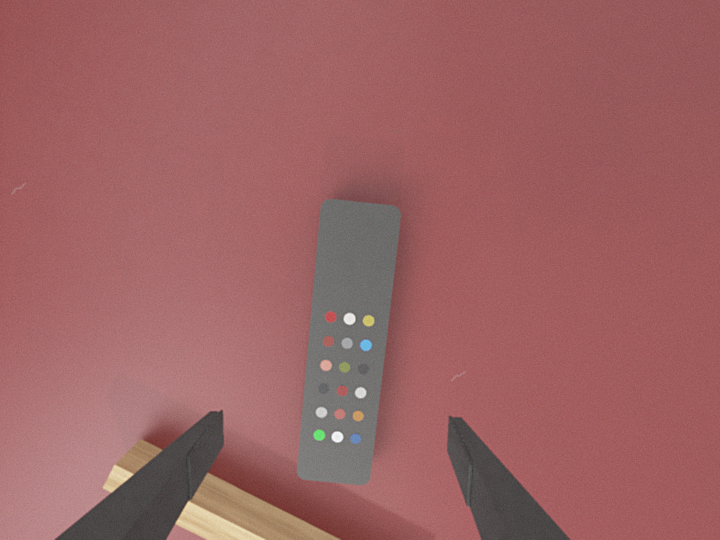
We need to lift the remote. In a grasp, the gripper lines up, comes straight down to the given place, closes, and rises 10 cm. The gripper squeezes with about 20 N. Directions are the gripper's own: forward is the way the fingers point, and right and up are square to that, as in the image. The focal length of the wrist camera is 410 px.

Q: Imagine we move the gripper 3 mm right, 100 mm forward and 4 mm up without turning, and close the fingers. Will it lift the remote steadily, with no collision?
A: Yes
